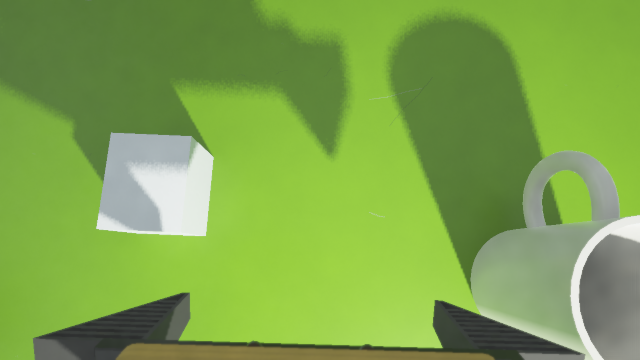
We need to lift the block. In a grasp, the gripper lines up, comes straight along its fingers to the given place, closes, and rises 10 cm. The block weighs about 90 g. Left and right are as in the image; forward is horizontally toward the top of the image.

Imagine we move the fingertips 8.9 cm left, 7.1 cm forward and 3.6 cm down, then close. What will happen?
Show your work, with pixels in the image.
Open fingertips: (59, 162) and (248, 169)
Their height above the table: 3.5 cm
Way in: clear.
The fingers overlap it by 1.4 cm from their tips.
Width at the pads: 4.2 cm
Once gripped, the pads press on it head-on.
Weight: about 90 g
Center of mass: (162, 188)
The pads can hold that.
Answer: It's held firmly, and lifts cleanly.

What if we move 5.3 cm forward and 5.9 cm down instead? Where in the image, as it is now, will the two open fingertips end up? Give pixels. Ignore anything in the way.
(226, 201) and (398, 207)

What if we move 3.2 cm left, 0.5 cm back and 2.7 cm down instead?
(141, 308) and (353, 315)

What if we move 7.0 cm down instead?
(227, 289) and (398, 294)
